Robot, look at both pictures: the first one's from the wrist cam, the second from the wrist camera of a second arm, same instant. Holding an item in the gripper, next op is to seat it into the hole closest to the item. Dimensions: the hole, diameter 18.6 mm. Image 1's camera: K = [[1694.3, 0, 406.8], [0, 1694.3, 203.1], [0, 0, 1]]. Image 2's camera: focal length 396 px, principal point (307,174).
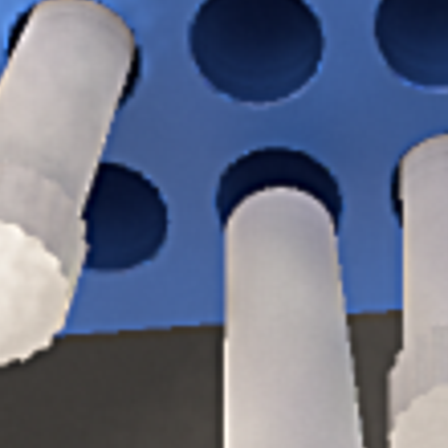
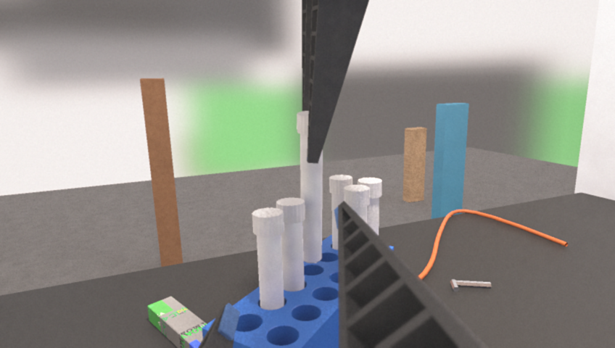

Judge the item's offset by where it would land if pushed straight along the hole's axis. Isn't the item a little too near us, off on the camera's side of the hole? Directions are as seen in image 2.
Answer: Yes

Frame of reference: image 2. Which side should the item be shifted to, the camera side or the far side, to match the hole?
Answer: The far side, 1.0 mm.

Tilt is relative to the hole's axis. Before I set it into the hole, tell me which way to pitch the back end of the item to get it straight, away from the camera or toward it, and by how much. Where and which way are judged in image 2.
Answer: Away from the camera by 7.0°

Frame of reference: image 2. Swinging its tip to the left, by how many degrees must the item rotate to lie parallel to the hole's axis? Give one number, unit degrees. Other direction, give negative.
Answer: -1.2

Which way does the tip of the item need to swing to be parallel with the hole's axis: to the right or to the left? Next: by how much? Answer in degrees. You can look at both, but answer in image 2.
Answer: Right, 1.2 degrees
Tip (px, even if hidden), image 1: (280,235)
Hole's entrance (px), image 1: (278,205)
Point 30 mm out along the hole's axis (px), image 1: (265,316)
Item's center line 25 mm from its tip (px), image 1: (285,317)
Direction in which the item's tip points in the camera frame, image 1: [-0.10, -0.41, 0.91]
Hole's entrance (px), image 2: (311,269)
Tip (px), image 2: (311,258)
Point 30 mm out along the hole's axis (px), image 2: (310,232)
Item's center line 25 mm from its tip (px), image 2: (311,228)
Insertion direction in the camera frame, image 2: [0.02, 0.97, 0.22]
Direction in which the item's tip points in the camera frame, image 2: [0.00, 0.94, 0.34]
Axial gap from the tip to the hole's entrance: 9.7 mm
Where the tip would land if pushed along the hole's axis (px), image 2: (311,270)
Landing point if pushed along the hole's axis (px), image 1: (283,201)
